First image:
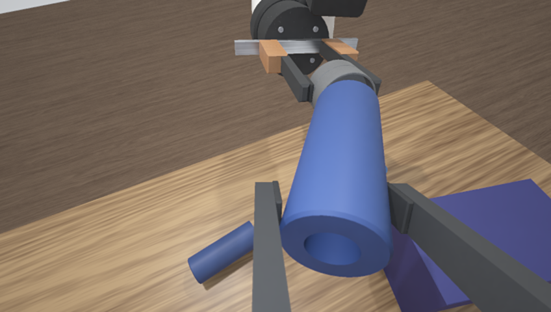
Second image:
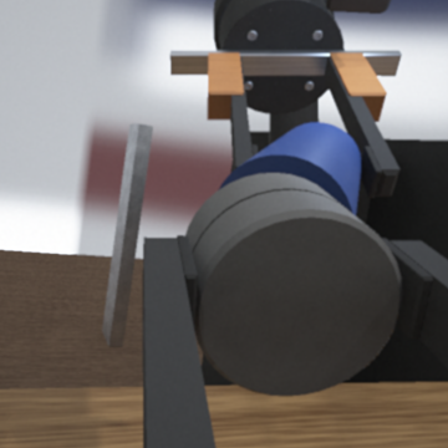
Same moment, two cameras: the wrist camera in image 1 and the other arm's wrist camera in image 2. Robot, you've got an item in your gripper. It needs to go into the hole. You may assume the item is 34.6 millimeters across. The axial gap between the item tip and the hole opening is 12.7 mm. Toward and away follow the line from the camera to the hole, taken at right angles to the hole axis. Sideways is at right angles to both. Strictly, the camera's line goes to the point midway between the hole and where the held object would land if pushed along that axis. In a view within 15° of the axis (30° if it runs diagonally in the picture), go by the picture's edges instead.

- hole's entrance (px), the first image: (346, 102)
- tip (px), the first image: (346, 109)
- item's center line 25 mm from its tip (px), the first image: (343, 134)
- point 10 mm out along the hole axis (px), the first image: (353, 110)
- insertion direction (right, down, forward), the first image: [-0.18, -0.61, 0.77]
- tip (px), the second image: (278, 224)
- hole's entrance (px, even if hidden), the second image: (265, 253)
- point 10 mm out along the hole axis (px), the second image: (255, 236)
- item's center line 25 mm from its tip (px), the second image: (293, 200)
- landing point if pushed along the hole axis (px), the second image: (294, 245)
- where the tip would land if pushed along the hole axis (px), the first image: (337, 99)
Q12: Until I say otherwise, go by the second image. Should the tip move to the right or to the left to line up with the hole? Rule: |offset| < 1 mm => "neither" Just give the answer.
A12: left
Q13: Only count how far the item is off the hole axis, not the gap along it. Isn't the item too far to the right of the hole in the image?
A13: Yes
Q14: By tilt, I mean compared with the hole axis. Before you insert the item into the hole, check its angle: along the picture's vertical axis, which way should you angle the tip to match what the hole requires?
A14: Down
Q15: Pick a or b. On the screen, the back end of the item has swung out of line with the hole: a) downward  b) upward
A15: a
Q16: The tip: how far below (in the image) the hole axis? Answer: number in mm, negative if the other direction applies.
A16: -2
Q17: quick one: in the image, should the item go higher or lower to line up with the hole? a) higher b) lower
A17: b
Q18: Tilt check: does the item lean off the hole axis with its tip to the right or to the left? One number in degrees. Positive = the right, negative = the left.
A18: -26
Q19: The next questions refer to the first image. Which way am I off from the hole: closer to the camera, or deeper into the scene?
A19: Closer to the camera.
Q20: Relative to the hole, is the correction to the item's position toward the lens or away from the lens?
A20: Away from the lens
